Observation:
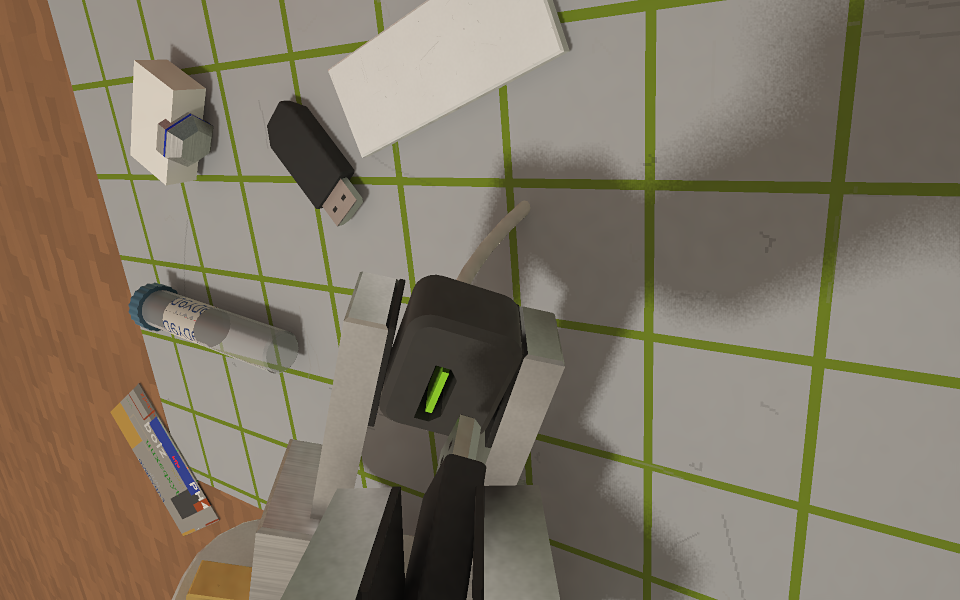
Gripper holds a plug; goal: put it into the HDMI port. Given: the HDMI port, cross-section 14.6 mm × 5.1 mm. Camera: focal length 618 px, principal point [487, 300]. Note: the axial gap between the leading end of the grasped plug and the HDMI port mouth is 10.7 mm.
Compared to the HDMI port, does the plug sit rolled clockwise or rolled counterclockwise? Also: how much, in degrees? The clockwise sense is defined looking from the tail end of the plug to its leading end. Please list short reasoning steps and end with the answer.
Across its leading end, its midline runs from [450, 432] to [473, 438]
Matched to the HDMI port, that would run from [450, 431] to [473, 439]
So it's rolled about 2° counterclockwise
So: counterclockwise, 2°
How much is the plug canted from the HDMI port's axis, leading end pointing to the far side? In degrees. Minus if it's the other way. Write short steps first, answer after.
Leading end at [462, 435]
20 mm back along its center line: [441, 542]
If it were straight, that would be at [457, 528]
The difference has a component of 18.8 px to the far side
At about 3.93 px/mm, that's 18.8 / 3.93 = 4.8 mm
Its tail end leans asin(4.8 / 20) = 14° that way, so its leading end points to the near side
So: -14
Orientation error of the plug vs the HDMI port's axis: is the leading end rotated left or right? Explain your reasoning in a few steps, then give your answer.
Leading end at [462, 435]
20 mm back along its center line: [441, 542]
If it were straight, that would be at [457, 528]
The difference has a component of 14.7 px left
At about 6.26 px/mm, that's 14.7 / 6.26 = 2.3 mm
Its tail end leans asin(2.3 / 20) = 7° that way, so its leading end points right
So: right
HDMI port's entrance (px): [436, 395]
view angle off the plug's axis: 60°
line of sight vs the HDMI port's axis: 42°
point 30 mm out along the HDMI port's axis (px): [424, 524]
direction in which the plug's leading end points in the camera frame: [0.14, -0.72, 0.68]
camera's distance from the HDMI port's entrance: 12.5 cm
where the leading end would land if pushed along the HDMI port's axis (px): [463, 396]
